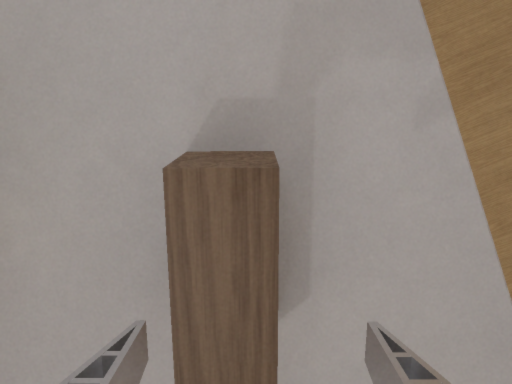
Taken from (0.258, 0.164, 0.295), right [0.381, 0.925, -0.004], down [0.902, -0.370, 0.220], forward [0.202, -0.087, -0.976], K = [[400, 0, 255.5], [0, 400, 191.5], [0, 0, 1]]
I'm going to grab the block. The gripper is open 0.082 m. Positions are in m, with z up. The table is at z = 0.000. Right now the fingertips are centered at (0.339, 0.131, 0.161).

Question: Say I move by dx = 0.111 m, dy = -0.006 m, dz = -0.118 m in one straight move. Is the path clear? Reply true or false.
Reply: false

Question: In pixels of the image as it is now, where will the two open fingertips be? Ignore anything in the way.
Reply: (250, 374) and (364, 375)

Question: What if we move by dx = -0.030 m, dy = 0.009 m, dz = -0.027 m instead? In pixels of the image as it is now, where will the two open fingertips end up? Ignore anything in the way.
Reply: (153, 236) and (346, 237)

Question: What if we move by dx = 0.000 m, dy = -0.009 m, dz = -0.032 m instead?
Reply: (149, 306) and (329, 306)

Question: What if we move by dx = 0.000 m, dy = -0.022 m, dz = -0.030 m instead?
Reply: (121, 318) and (302, 319)

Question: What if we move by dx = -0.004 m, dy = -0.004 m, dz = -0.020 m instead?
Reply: (148, 308) and (342, 309)
